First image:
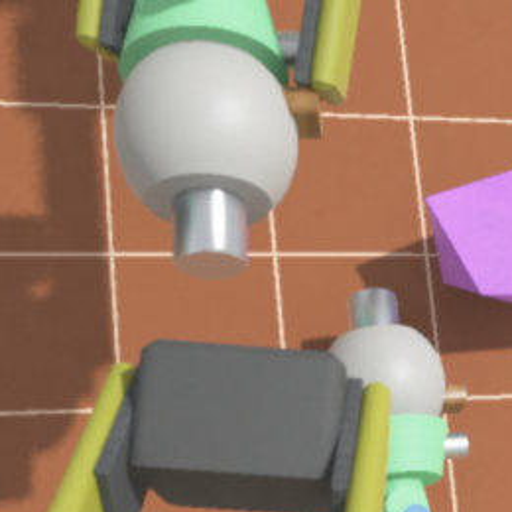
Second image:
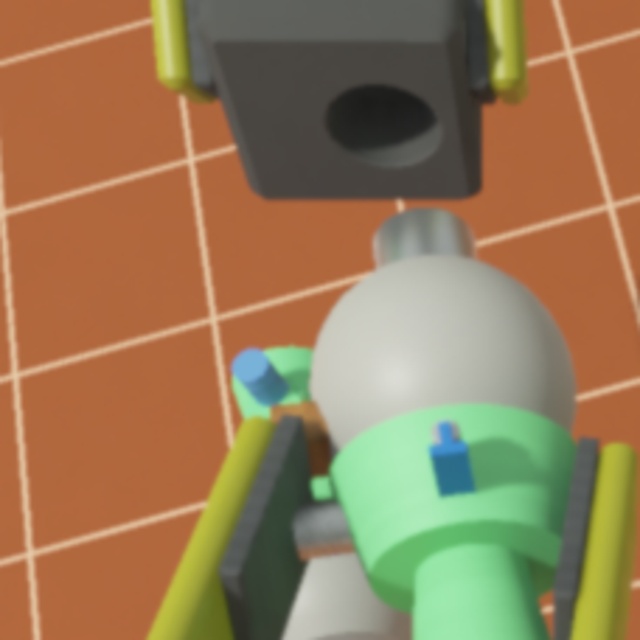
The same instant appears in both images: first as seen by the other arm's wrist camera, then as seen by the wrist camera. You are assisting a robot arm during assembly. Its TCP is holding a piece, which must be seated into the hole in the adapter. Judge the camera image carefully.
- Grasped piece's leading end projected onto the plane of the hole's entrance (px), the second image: [426, 127]
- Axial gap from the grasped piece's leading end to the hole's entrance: 17.8 mm
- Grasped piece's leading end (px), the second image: [424, 239]
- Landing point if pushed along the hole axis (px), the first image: [199, 369]
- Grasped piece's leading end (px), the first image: [210, 265]
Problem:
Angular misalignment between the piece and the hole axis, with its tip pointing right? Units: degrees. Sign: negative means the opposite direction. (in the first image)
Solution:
7
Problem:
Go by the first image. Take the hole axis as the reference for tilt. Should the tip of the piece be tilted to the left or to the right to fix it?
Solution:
The tip should be tilted to the left.
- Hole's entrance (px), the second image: [383, 127]
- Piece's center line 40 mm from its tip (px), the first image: [204, 43]
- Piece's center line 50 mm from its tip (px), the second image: [476, 602]
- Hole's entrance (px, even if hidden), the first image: [231, 372]
